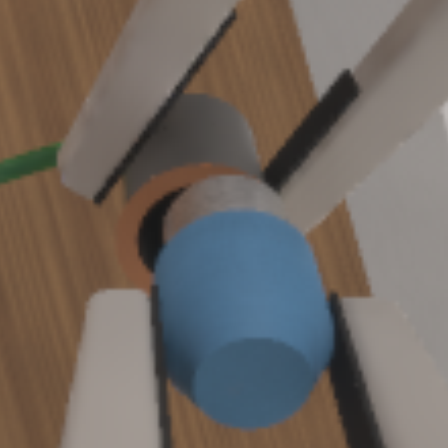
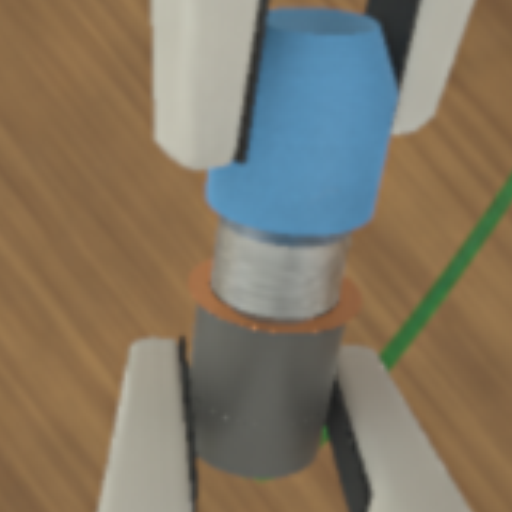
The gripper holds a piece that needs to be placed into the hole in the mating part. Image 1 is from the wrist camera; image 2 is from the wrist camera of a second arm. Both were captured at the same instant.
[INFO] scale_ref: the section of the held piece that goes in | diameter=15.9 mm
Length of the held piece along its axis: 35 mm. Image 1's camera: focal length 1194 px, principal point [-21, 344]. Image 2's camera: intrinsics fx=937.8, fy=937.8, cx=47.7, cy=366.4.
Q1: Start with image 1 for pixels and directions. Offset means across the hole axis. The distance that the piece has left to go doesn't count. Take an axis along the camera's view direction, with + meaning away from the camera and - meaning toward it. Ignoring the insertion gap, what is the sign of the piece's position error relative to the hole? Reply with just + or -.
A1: -

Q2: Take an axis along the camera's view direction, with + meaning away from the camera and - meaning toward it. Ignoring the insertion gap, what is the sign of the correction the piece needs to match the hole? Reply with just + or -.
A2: +

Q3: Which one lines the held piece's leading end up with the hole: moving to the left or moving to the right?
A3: left

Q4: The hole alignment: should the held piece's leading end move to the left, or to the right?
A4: left

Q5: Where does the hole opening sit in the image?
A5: [199, 238]

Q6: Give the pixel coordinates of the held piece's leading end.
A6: [223, 219]

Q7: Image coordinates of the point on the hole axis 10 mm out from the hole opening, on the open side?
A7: [205, 280]

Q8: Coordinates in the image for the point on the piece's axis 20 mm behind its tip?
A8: [238, 307]

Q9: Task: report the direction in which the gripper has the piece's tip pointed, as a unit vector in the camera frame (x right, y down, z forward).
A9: [0.07, -0.60, 0.80]

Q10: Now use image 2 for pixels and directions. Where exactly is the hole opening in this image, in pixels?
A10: [273, 289]

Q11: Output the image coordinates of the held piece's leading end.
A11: [271, 303]

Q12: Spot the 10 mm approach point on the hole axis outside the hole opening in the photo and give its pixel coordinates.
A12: [285, 218]

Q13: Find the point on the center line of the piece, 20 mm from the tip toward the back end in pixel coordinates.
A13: [296, 151]

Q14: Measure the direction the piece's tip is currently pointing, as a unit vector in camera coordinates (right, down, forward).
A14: [-0.01, 0.84, 0.54]

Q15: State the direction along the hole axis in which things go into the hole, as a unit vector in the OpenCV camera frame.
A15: [-0.01, 0.84, 0.55]

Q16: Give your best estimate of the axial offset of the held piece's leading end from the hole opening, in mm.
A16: 0.2 mm

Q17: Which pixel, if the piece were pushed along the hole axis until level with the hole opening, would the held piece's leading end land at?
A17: [271, 304]

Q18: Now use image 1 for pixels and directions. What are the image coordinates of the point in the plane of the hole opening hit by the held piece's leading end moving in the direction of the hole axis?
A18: [223, 219]
